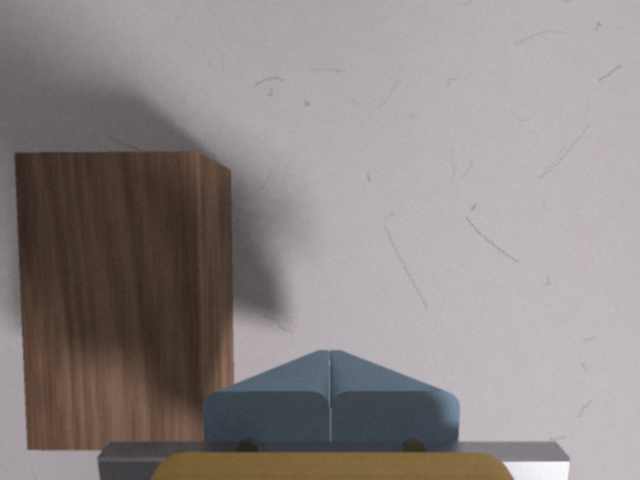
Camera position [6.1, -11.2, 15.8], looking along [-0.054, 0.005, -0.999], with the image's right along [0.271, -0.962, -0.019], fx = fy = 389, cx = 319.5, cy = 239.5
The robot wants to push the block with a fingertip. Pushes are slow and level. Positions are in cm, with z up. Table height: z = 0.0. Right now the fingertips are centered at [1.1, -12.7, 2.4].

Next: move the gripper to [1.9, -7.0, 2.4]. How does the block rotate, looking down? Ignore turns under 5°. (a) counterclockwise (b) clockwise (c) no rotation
c

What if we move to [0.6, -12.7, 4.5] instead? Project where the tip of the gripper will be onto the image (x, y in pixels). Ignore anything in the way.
[325, 412]

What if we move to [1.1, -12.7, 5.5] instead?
[330, 415]

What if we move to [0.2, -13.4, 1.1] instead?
[341, 385]

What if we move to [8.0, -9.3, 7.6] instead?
[263, 111]
